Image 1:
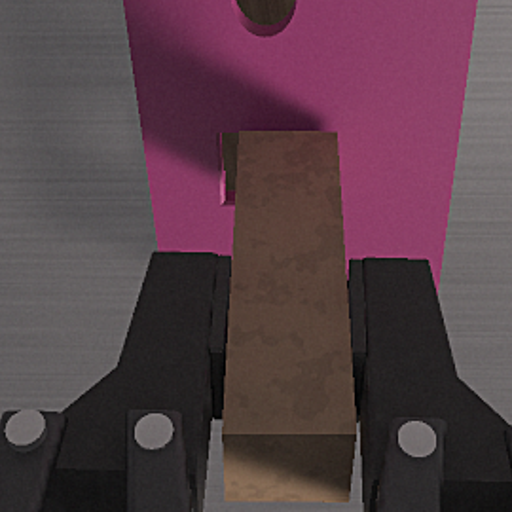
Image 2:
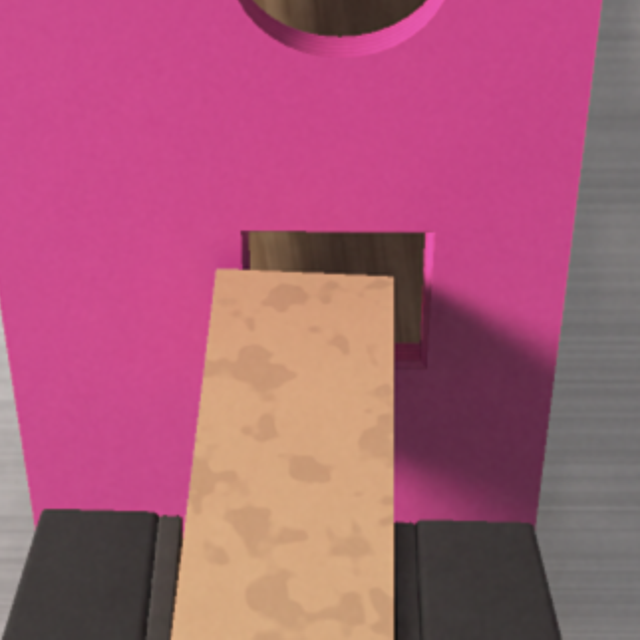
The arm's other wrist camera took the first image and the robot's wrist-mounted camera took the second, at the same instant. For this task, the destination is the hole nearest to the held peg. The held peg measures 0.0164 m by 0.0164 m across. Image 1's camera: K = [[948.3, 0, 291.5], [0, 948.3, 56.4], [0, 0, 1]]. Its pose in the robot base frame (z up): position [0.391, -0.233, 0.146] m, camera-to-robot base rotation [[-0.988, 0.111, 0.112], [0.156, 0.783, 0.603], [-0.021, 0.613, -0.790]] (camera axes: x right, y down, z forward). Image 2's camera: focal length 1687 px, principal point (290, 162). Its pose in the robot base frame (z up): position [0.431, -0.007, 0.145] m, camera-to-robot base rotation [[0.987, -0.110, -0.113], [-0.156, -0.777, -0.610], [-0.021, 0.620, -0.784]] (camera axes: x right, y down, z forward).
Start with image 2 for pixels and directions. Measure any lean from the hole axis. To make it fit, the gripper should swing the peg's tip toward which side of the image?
Left
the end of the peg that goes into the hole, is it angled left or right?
right
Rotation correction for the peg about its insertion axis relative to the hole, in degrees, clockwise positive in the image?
-2
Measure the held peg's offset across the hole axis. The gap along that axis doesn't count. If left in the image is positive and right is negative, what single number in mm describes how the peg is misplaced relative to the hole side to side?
+3.3 mm
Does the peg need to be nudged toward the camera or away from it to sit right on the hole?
Toward it
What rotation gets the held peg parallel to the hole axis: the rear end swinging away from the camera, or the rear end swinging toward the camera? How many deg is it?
0 degrees
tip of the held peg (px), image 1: (287, 166)
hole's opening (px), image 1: (269, 170)
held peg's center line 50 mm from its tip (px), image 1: (288, 434)
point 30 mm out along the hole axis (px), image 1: (261, 310)
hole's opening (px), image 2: (336, 302)
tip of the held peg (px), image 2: (302, 336)
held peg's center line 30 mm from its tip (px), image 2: (287, 592)
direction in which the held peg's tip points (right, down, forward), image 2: [0.05, -0.62, 0.78]
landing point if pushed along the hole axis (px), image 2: (302, 323)
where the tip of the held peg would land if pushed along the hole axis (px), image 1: (287, 159)
